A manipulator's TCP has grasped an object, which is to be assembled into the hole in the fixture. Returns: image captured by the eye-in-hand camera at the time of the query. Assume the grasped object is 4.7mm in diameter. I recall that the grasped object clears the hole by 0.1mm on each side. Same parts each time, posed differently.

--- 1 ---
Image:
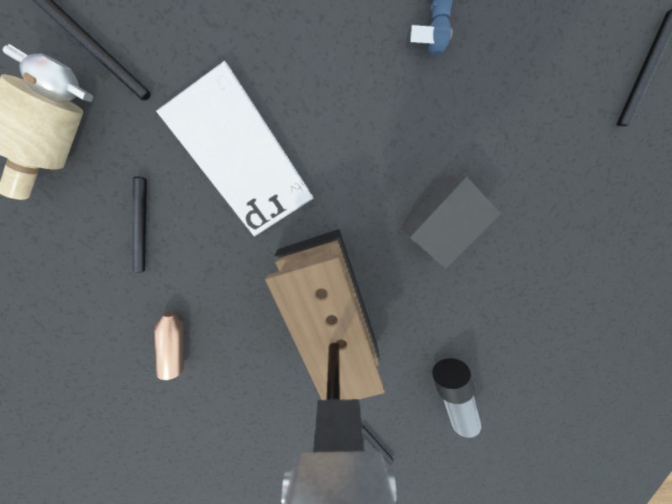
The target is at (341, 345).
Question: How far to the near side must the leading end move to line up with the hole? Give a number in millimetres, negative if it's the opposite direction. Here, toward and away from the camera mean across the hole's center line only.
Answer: 0.2
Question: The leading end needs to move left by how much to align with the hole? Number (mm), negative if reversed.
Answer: -3.2
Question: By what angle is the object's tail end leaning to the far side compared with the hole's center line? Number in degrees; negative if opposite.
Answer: 0
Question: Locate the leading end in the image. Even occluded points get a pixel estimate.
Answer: (333, 346)
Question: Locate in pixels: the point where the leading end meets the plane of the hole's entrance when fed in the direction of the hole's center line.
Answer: (333, 345)
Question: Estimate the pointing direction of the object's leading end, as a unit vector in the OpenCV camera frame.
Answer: [-0.02, -0.35, 0.94]

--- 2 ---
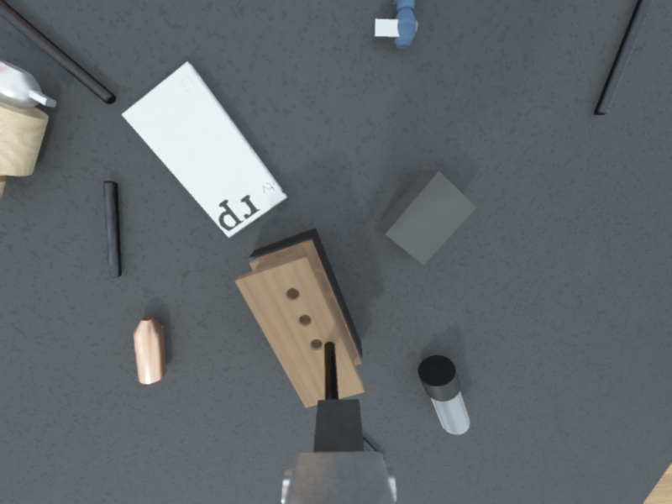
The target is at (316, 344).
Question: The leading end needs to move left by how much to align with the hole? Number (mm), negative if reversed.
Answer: 5.6
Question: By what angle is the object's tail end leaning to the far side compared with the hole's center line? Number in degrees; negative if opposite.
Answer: 1
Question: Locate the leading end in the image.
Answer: (329, 345)
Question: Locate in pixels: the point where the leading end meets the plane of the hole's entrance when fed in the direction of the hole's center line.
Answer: (329, 344)
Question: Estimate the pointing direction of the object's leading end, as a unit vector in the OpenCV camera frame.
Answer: [-0.07, -0.37, 0.93]

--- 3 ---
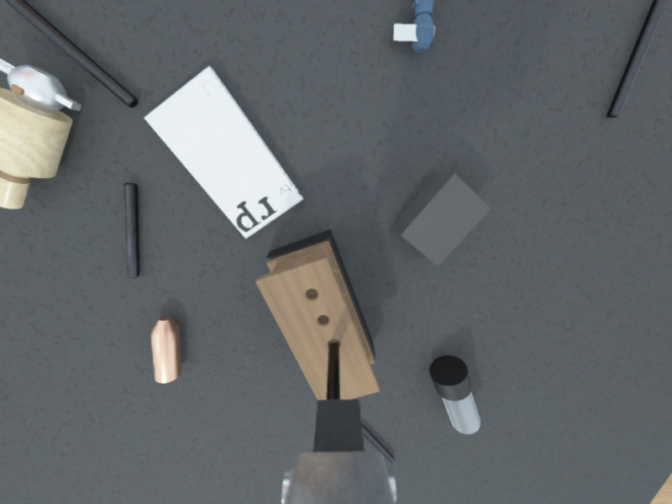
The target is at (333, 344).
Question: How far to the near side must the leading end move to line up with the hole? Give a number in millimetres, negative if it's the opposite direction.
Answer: 0.0
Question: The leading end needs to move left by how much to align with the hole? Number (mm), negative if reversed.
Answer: 0.0
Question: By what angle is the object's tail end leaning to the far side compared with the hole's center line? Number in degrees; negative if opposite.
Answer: 0
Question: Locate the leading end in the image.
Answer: (333, 346)
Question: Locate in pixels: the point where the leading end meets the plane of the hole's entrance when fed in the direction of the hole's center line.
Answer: (333, 344)
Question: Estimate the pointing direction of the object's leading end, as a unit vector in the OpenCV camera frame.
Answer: [-0.02, -0.35, 0.94]

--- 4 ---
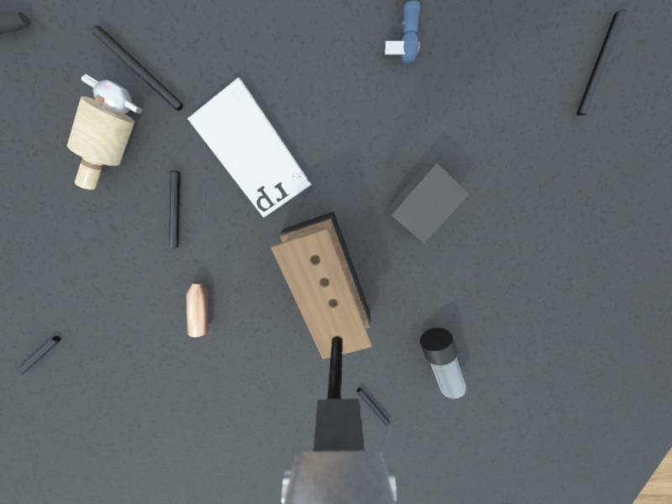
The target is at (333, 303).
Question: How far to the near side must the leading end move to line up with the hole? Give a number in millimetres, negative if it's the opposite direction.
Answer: -0.5
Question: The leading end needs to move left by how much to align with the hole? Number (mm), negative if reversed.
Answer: 3.7
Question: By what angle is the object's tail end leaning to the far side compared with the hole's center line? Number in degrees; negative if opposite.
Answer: 5
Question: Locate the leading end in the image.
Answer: (337, 339)
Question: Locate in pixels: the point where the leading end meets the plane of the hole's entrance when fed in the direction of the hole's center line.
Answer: (340, 303)
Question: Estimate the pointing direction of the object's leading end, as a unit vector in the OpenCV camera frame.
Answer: [0.02, -0.44, 0.90]

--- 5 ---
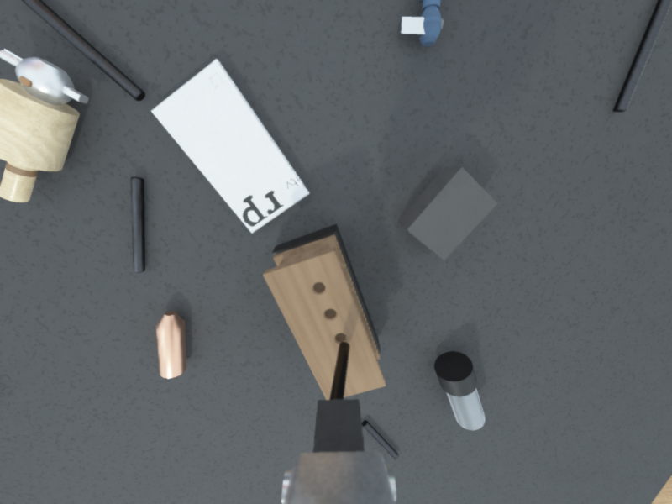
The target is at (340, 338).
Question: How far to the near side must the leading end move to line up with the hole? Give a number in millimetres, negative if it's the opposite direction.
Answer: 2.1
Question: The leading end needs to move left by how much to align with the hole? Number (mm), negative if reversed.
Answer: 1.6
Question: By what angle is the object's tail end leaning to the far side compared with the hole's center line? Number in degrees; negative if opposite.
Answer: 0
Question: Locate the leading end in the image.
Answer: (344, 345)
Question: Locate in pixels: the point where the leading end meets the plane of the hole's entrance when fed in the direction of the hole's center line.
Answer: (344, 342)
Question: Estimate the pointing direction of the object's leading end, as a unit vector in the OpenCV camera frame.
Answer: [0.11, -0.36, 0.92]

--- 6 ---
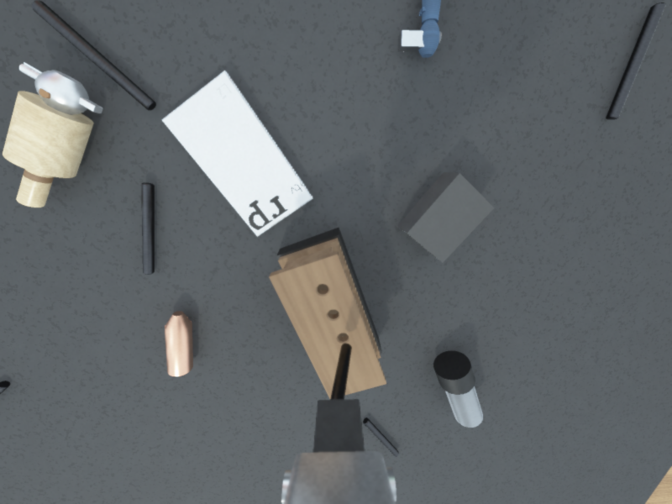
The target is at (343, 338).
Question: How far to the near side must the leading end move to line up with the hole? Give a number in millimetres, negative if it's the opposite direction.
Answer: 0.1
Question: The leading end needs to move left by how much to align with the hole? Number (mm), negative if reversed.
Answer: 1.3
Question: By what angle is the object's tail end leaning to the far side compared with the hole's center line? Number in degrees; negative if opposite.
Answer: -1
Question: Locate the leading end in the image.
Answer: (346, 346)
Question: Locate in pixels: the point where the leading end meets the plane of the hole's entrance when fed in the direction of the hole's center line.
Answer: (346, 338)
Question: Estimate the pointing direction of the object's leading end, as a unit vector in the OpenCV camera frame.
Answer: [0.14, -0.34, 0.93]

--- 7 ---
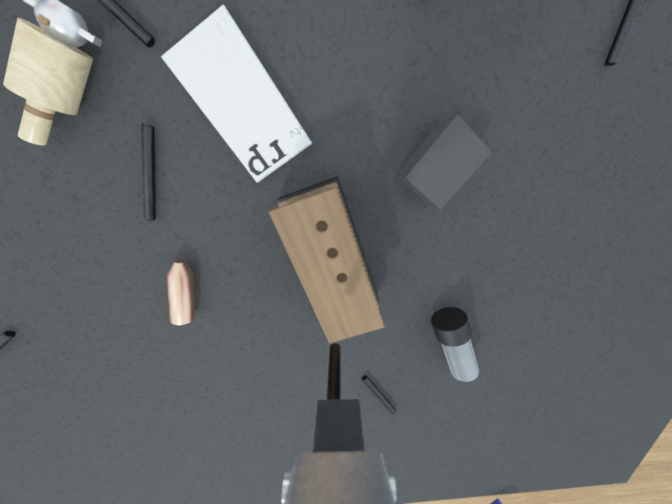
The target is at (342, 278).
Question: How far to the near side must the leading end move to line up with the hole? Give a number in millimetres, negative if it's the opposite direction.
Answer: 24.1
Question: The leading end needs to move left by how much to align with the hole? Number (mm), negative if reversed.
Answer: -3.5
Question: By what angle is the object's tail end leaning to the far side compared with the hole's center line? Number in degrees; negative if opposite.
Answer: -2
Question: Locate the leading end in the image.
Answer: (335, 346)
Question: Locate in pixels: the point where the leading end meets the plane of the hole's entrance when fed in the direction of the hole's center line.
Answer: (335, 321)
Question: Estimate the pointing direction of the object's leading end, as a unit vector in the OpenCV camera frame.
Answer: [0.00, -0.35, 0.94]
